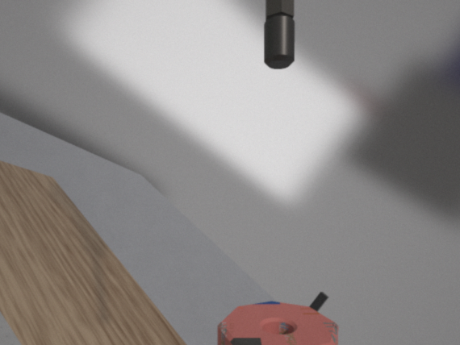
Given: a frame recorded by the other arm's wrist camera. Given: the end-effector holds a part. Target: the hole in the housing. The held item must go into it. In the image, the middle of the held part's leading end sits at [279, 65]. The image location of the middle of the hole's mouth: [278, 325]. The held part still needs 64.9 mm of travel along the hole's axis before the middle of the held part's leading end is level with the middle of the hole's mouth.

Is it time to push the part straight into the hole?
Yes. It's lined up and straight, so slide it straight in.
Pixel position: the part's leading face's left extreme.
[267, 65]
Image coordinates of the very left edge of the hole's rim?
[262, 324]
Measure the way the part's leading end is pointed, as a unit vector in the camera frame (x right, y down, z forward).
[0.00, 1.00, 0.03]
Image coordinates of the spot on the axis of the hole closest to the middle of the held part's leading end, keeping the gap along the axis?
[279, 65]
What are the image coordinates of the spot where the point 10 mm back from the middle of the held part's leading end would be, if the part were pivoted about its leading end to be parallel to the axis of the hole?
[279, 23]
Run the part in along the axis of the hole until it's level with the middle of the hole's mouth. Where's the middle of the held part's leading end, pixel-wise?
[278, 325]
